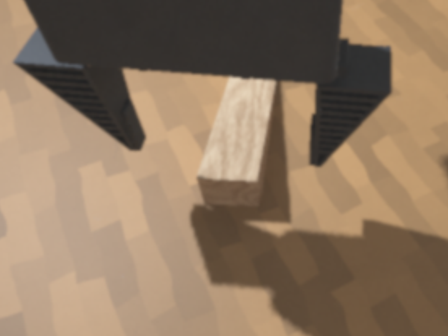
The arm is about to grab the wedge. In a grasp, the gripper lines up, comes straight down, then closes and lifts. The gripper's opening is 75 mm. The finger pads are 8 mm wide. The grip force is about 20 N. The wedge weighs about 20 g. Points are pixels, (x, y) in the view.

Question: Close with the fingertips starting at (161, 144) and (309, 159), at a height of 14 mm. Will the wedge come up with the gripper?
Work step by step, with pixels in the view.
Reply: Way in: clear.
The fingers overlap it by 5 mm from their tips.
Width at the pads: 27 mm
Once gripped, the pads press on it head-on.
Weight: about 20 g
Center of mass: (240, 140), 13 mm horizontally from the middle of where it's gripped
The pads can hold that.
Answer: Yes
